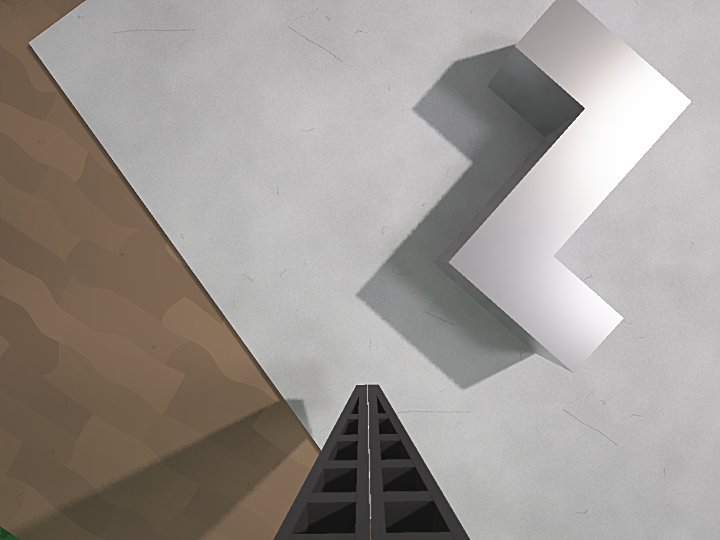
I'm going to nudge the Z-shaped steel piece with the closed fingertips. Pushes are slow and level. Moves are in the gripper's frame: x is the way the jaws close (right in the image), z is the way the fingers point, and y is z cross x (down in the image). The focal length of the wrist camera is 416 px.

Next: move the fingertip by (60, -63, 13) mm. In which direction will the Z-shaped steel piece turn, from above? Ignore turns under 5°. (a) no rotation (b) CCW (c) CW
a
